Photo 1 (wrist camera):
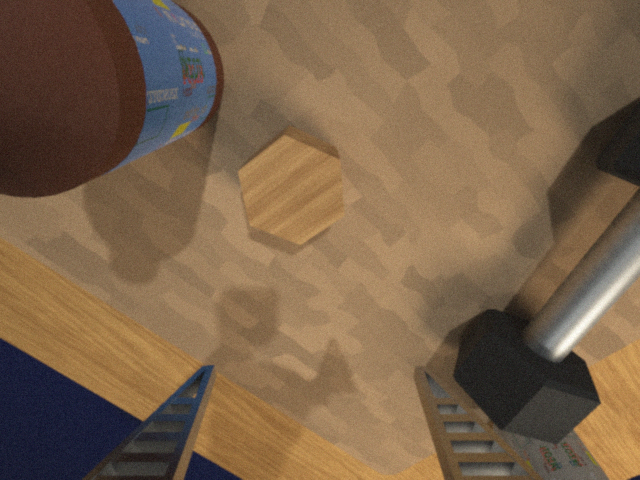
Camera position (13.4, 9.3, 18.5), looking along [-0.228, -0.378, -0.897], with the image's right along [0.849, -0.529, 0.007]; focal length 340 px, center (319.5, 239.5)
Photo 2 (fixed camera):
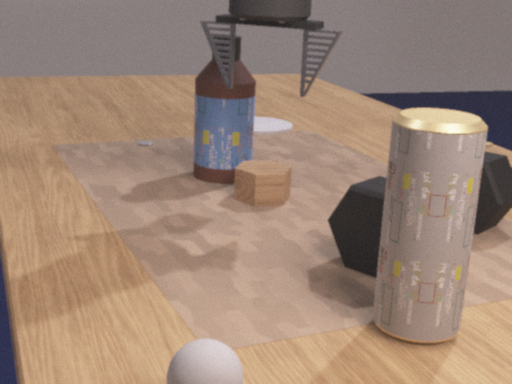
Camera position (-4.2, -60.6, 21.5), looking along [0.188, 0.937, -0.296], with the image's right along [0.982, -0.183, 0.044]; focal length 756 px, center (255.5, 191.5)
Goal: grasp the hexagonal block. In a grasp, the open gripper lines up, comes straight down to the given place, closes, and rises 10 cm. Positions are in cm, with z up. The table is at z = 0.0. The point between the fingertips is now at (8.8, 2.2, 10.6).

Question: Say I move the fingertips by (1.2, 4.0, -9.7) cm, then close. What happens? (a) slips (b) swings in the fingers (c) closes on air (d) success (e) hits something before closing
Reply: d

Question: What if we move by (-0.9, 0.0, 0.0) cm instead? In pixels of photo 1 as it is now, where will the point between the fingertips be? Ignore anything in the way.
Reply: (290, 382)

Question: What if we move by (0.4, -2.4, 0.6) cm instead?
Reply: (365, 425)

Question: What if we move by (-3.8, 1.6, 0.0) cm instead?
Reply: (189, 385)

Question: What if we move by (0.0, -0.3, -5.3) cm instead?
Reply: (319, 285)

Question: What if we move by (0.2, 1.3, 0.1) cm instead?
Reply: (297, 344)

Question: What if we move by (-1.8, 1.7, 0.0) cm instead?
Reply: (237, 360)

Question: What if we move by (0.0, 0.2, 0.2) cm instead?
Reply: (311, 371)

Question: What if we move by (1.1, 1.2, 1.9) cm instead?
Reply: (324, 384)
